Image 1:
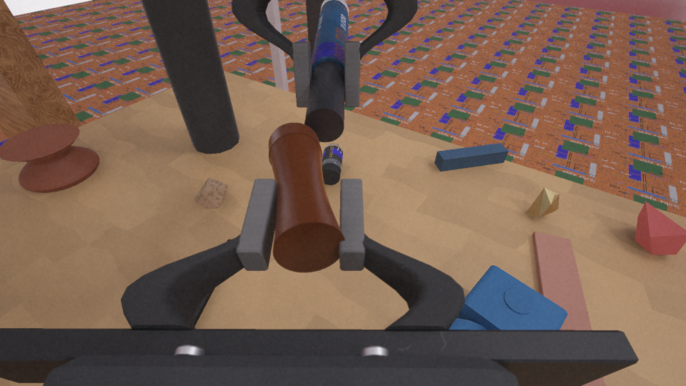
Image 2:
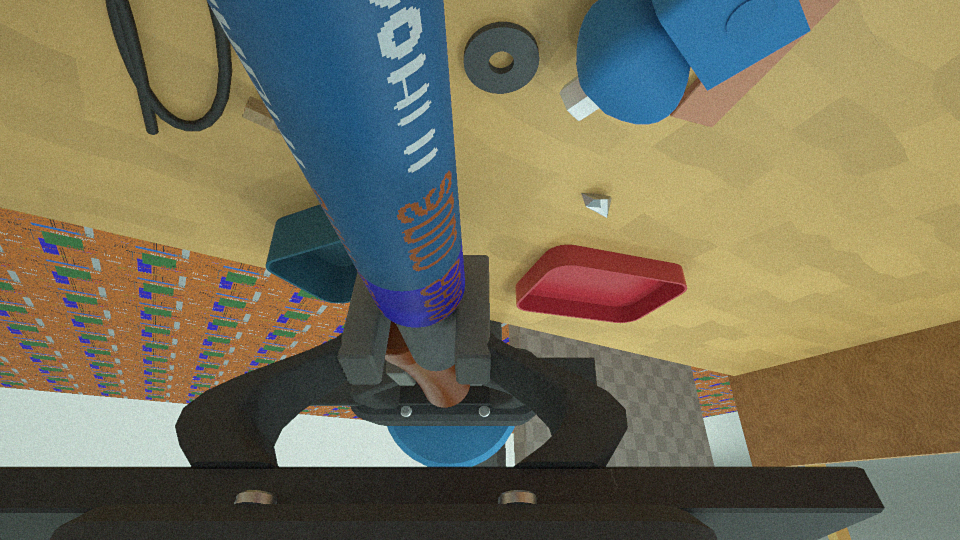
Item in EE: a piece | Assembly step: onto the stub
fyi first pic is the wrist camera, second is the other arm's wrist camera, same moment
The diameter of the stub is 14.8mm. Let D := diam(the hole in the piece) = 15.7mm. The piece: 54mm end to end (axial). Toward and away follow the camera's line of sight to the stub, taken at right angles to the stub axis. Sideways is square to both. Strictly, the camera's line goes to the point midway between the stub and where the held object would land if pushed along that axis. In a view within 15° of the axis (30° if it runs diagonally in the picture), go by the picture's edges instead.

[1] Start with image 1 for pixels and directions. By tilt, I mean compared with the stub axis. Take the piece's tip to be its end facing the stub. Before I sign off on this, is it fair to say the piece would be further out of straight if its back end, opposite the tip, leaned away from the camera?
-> No
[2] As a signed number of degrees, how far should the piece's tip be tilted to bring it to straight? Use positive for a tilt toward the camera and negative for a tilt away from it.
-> +9°
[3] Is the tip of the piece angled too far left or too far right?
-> Too far left
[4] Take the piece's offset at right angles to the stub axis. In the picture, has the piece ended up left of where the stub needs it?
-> Yes
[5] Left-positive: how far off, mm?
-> 10.1 mm
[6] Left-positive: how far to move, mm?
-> -10.1 mm
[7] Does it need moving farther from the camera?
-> No.
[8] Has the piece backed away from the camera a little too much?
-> Yes
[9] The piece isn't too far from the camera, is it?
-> Yes, it is.
